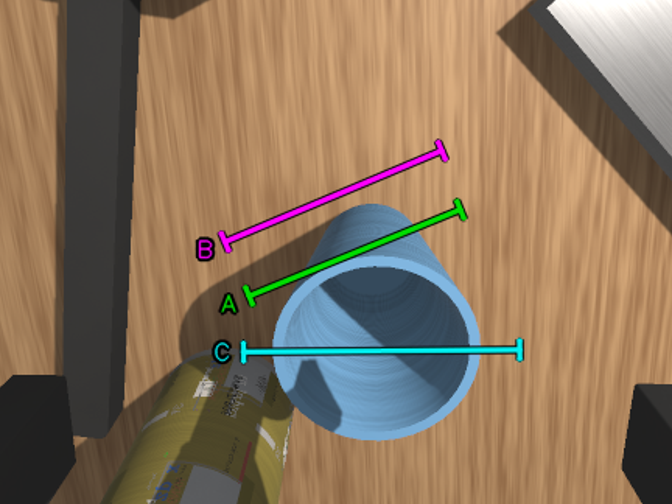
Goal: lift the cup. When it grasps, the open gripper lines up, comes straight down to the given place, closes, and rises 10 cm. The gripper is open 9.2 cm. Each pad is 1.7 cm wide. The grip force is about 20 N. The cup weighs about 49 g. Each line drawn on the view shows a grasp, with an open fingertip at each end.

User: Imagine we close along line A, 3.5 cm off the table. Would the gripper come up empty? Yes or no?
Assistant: No
